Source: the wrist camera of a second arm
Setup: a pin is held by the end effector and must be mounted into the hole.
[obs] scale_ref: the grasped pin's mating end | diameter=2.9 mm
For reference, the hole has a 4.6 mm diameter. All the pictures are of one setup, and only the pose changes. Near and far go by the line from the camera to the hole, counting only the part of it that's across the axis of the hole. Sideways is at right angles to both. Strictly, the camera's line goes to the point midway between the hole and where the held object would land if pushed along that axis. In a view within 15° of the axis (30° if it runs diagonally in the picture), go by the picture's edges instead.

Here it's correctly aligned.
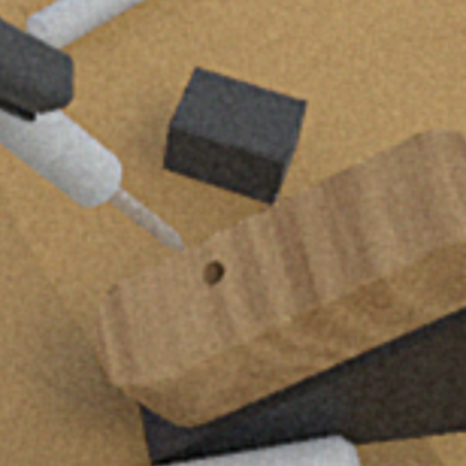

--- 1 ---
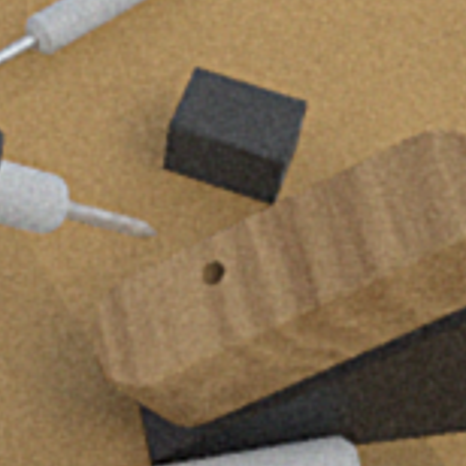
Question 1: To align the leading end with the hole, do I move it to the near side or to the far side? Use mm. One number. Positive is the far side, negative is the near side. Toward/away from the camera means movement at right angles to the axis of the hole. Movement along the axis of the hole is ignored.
-3.1
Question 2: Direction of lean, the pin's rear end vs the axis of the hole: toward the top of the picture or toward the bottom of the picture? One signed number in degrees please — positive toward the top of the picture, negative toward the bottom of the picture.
-15
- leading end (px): (156, 233)

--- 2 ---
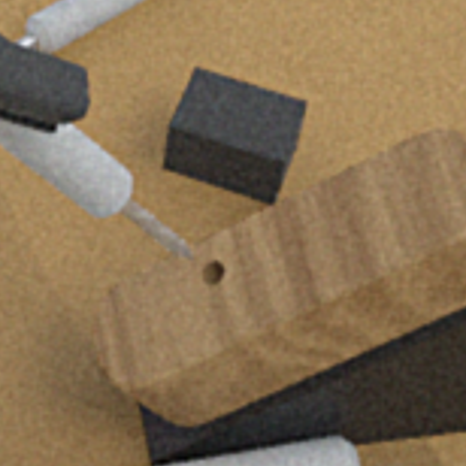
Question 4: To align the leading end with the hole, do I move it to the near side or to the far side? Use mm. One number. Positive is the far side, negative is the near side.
-4.3
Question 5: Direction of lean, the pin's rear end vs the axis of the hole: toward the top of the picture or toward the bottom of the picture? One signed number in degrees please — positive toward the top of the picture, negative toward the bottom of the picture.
0
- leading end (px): (192, 258)

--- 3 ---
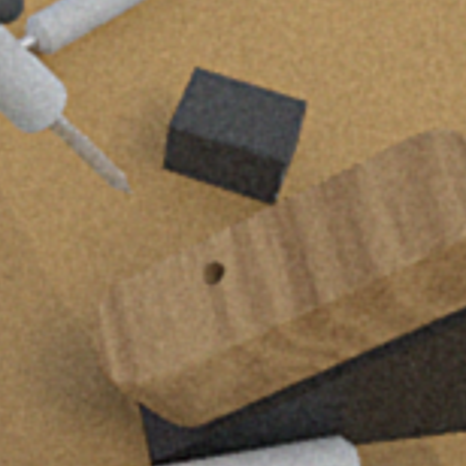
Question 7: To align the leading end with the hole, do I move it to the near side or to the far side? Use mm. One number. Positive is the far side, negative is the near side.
-1.7
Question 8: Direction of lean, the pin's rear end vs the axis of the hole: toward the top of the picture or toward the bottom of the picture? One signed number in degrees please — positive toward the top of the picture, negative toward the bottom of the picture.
3
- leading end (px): (130, 192)

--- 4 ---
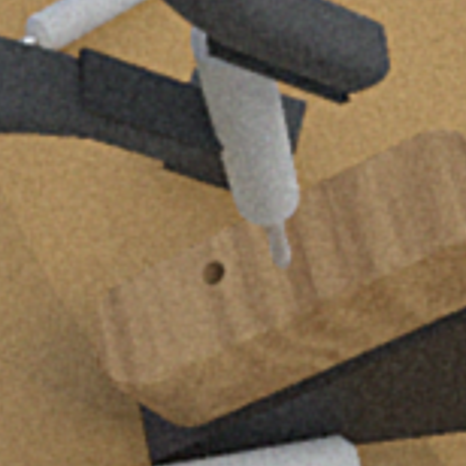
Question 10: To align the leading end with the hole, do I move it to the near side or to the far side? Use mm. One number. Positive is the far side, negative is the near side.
17.5
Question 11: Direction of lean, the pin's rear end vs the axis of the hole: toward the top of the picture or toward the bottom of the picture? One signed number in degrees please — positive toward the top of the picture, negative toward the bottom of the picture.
13
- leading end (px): (284, 268)

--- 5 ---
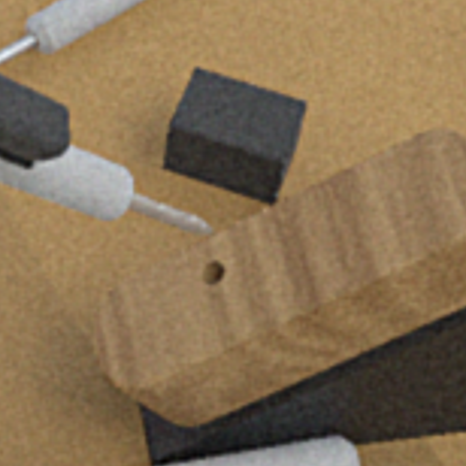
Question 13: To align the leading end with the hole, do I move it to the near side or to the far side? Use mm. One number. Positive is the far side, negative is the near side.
-5.3
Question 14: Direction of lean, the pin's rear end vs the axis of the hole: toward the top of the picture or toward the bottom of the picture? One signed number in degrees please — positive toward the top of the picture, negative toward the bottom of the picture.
-12
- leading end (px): (212, 232)

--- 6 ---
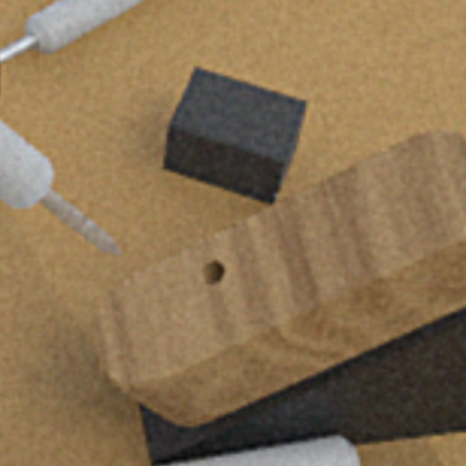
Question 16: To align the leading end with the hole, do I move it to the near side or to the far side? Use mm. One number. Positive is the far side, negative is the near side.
-4.5
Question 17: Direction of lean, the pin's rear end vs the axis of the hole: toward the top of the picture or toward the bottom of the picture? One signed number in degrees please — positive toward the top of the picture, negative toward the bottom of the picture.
1
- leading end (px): (120, 255)

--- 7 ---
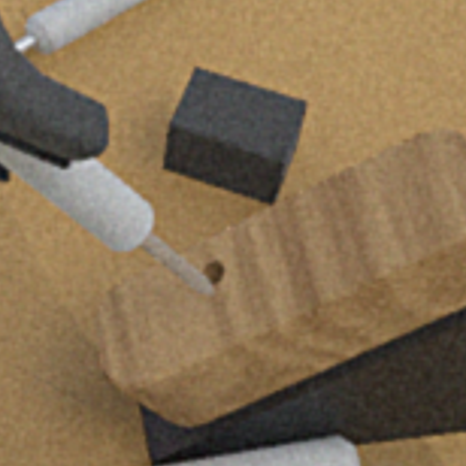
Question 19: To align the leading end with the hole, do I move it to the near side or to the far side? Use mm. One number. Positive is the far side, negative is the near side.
3.3
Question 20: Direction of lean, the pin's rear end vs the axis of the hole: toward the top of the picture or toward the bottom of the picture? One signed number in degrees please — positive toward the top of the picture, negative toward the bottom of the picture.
1
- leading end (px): (214, 295)
